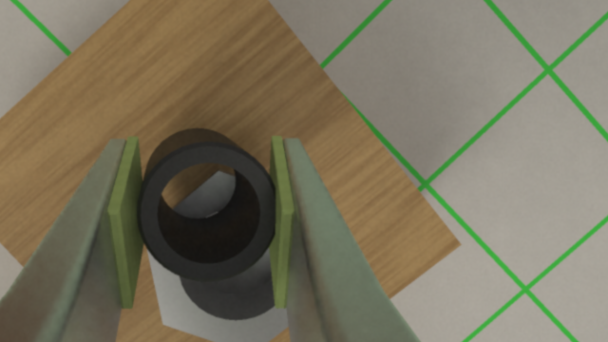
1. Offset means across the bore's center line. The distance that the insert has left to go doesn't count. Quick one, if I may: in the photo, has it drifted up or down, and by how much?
Up, 17 mm

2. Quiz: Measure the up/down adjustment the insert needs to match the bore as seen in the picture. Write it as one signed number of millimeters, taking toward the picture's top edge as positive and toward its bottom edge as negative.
-17 mm

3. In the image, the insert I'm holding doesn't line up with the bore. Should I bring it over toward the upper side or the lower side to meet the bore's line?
lower

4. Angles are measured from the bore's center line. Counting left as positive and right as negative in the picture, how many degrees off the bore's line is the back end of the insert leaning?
-6°

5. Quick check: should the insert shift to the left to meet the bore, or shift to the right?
It should shift to the right.

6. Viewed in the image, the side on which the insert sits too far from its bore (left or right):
Left

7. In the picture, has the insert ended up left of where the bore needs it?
Yes
